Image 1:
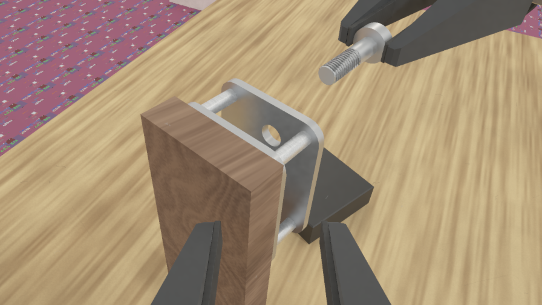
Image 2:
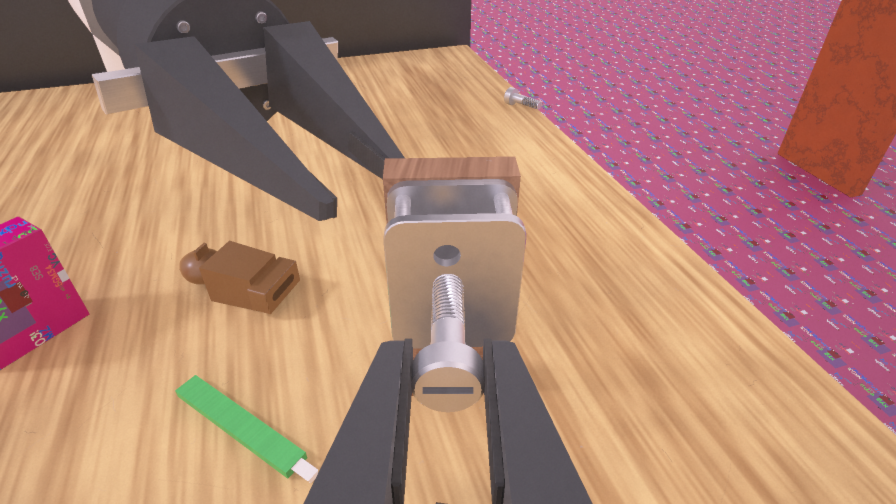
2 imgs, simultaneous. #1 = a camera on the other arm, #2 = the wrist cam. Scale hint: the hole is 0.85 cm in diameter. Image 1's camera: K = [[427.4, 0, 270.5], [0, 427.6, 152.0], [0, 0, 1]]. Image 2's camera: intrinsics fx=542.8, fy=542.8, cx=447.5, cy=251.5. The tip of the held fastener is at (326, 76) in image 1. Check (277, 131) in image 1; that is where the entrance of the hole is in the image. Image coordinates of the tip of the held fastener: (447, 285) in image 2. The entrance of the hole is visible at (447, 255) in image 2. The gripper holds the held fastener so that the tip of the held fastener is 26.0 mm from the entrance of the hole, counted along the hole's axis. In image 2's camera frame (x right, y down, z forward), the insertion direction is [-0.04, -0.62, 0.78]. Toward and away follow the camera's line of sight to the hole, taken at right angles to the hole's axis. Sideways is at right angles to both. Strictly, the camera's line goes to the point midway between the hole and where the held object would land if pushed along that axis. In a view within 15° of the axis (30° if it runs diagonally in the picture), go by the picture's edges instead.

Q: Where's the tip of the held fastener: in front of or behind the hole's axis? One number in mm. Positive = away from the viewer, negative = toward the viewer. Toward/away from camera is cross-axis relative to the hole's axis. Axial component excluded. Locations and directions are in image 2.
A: -11.1
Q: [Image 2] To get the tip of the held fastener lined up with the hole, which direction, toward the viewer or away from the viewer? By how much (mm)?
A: away, 11.1 mm
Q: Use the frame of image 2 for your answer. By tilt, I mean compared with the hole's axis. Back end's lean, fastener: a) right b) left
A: b
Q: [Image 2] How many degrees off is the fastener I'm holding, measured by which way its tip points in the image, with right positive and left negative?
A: 2°
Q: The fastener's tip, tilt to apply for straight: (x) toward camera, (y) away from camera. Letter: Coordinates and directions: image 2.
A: x
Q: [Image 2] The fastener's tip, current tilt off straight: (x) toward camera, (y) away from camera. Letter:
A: y
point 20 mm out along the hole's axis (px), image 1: (311, 106)
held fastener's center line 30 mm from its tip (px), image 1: (371, 44)
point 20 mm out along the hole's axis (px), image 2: (449, 300)
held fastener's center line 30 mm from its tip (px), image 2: (447, 373)
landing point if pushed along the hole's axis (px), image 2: (444, 226)
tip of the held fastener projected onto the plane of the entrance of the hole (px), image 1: (281, 106)
